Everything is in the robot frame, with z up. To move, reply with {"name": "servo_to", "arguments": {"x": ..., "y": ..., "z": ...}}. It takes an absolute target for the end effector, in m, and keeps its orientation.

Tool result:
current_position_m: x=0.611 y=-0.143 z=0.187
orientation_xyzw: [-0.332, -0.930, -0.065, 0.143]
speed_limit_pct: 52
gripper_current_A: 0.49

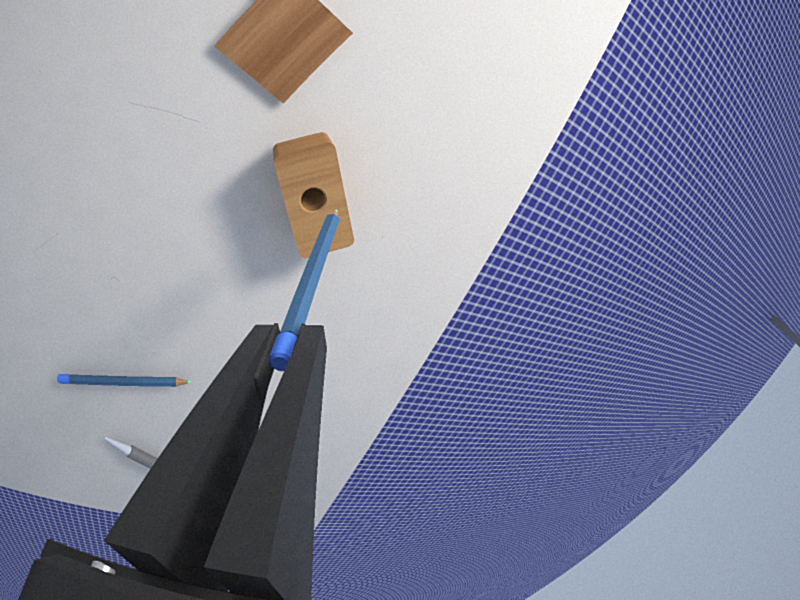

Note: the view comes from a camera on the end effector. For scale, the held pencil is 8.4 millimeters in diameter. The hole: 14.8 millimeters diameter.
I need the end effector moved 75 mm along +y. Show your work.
Now at x=0.611 y=-0.143 z=0.187
Move by x=0.000 y=0.075 z=0.000
x: 0.611 + 0.000 = 0.611
y: -0.143 + 0.075 = -0.068
z: 0.187 + 0.000 = 0.187
=> {"name": "servo_to", "arguments": {"x": 0.611, "y": -0.068, "z": 0.187}}
